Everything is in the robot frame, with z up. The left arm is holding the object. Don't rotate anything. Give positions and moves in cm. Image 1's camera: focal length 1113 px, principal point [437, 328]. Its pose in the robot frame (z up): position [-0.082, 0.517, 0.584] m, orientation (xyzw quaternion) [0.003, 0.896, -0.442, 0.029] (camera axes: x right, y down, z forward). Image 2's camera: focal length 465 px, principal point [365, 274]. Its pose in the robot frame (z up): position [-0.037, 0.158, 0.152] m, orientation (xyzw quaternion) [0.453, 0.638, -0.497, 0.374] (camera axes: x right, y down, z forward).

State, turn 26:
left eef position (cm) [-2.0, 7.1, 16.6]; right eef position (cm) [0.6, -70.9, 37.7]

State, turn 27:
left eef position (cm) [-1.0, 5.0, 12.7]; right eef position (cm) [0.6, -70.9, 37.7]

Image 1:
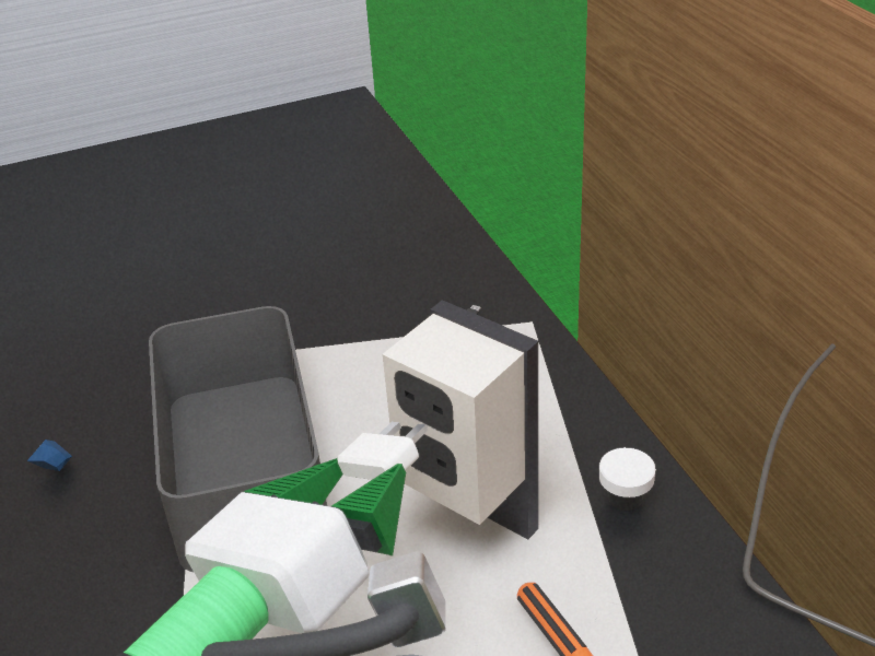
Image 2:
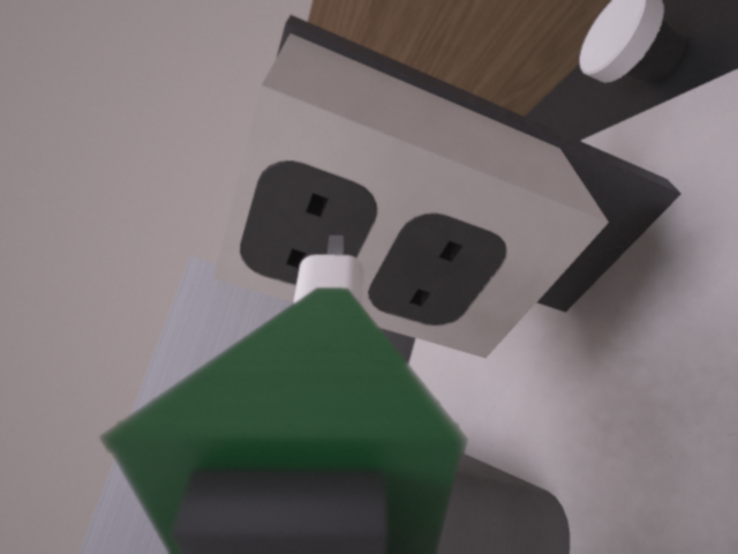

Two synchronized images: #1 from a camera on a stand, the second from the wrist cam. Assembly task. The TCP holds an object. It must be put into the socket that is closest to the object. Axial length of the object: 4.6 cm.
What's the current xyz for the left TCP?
[-1.0, 5.0, 12.7]

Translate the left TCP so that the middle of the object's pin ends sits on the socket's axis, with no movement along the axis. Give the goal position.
[-1.2, 5.2, 13.9]

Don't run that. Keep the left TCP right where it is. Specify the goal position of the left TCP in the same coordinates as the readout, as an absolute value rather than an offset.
[-1.0, 5.0, 12.7]

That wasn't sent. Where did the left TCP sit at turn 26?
[-2.0, 7.1, 16.6]
